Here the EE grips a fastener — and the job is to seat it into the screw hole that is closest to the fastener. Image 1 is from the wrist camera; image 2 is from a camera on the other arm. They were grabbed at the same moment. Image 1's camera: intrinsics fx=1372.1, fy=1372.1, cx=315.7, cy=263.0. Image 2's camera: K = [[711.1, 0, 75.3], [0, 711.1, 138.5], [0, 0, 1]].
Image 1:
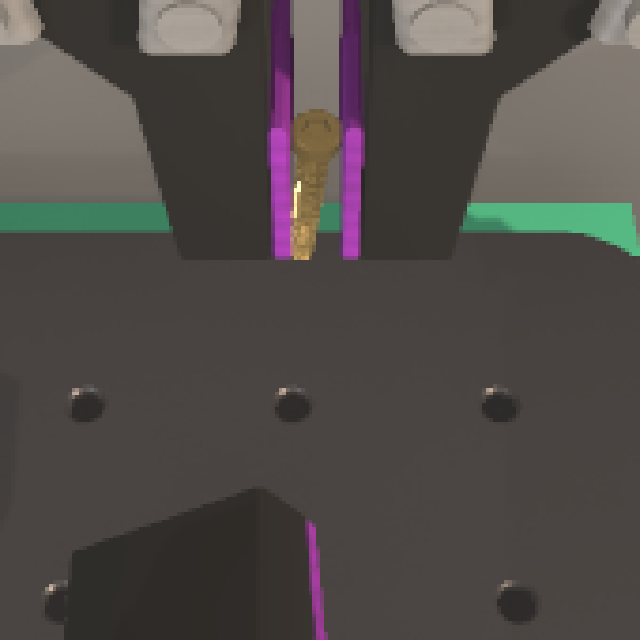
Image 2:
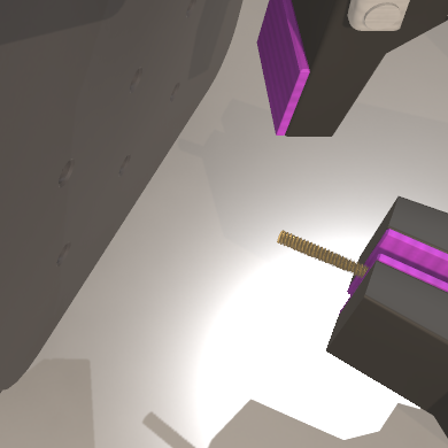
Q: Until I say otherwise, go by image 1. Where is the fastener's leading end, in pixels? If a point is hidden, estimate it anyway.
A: [300, 248]
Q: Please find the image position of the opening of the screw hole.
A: [292, 404]
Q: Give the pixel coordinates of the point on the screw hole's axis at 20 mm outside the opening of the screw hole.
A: [290, 316]
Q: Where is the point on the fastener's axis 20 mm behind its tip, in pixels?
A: [314, 147]
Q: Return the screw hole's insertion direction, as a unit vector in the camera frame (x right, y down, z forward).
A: [0.00, 0.59, 0.81]
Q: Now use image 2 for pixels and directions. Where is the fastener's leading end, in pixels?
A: [279, 236]
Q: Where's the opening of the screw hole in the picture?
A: [124, 165]
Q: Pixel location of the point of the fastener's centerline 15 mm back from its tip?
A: [354, 268]
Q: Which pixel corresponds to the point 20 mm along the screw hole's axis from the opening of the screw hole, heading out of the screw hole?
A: [209, 204]
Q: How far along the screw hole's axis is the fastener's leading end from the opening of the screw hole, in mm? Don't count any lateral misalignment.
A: 35.6 mm
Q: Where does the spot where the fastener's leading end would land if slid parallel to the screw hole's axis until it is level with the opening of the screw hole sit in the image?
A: [122, 163]
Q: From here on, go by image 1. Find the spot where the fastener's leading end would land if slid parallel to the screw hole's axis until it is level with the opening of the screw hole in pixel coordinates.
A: [302, 417]
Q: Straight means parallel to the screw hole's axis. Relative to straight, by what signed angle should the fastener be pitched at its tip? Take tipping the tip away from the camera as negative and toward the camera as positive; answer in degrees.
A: +9°
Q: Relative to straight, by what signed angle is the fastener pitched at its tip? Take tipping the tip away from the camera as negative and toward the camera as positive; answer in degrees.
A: -9°
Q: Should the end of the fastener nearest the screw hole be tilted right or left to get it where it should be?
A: right
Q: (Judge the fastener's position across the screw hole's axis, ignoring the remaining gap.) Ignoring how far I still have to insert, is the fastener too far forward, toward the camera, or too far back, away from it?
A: It's too far forward.
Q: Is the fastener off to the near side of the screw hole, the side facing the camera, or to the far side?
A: near
